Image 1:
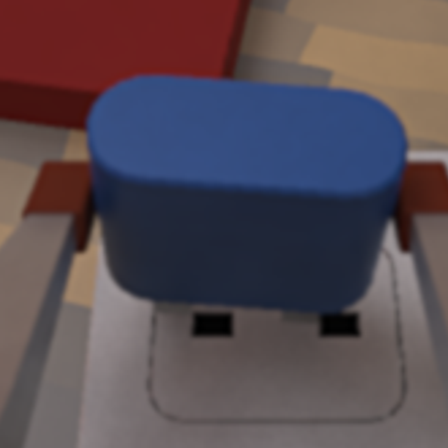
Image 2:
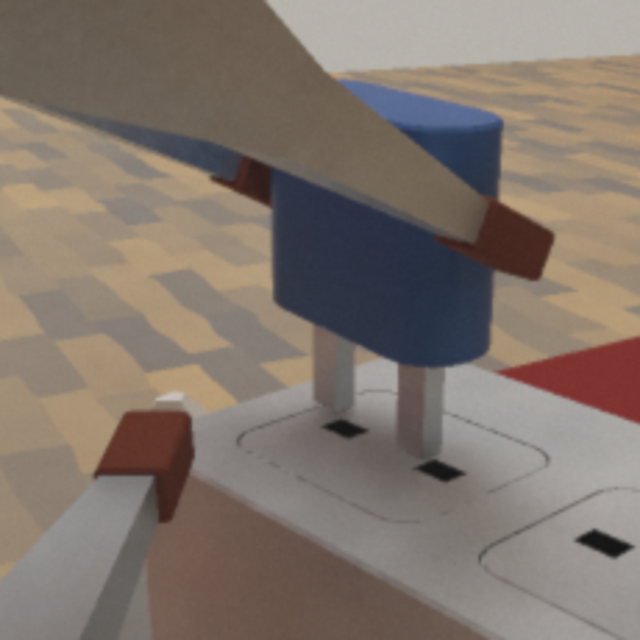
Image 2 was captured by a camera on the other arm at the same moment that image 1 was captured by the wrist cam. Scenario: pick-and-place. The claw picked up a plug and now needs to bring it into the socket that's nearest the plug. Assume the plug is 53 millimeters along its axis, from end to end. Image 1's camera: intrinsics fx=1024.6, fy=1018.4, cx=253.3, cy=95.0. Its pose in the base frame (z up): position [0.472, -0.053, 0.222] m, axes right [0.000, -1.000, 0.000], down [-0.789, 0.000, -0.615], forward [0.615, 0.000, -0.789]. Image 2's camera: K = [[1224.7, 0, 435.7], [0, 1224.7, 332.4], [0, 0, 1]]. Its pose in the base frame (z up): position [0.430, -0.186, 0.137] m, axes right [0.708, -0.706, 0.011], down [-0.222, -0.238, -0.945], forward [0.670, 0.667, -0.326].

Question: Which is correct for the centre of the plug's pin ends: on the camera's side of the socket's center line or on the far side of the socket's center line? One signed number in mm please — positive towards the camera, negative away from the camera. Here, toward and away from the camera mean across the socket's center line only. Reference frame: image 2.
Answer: -6.8
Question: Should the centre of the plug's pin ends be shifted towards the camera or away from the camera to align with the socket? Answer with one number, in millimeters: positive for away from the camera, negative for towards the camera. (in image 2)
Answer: -6.8
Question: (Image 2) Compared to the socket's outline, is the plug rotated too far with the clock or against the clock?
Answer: with
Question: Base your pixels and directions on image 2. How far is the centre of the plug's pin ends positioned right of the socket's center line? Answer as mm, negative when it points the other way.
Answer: -2.6
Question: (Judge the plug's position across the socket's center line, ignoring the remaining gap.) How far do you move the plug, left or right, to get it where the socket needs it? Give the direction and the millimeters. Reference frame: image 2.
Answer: 2.6 mm right
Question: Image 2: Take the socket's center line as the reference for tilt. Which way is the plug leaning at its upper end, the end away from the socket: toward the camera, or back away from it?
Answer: Toward the camera
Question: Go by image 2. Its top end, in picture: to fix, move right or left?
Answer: left
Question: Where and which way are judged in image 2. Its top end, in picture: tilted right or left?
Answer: right
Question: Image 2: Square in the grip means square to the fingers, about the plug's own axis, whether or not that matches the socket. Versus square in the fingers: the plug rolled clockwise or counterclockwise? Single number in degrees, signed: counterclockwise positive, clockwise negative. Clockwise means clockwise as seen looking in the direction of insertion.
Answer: -3
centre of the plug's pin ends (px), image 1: x=237, y=308
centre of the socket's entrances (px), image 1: x=276, y=324
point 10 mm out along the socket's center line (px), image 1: x=277, y=298
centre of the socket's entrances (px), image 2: x=390, y=448
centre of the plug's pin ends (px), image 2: x=374, y=427
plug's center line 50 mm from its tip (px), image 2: x=381, y=122
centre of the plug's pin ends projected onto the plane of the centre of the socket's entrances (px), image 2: x=374, y=431
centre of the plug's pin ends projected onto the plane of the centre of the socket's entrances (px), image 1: x=237, y=310
